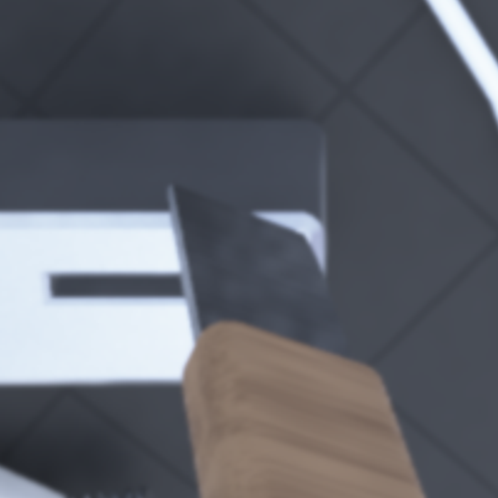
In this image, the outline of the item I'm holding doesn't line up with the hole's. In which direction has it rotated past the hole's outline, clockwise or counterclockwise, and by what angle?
Clockwise, 26°.
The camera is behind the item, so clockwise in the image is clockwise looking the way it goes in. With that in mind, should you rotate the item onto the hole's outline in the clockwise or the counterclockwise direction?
Rotate it in the counterclockwise direction.
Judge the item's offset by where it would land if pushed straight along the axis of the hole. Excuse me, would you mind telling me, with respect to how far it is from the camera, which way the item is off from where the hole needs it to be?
Too near the camera
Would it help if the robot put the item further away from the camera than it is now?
Yes
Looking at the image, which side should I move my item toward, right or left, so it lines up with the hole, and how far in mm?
Left, 11.8 mm
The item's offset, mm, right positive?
11.8 mm
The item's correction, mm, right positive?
-11.8 mm
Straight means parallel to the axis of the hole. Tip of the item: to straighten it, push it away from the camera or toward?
Away
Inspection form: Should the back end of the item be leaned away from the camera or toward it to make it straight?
The back end should be leaned 3° toward the camera.
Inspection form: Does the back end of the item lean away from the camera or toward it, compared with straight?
The back end leans 3° away from the camera.
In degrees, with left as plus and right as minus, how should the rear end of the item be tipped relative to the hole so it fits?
+11°
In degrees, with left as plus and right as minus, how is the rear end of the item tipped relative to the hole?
-11°
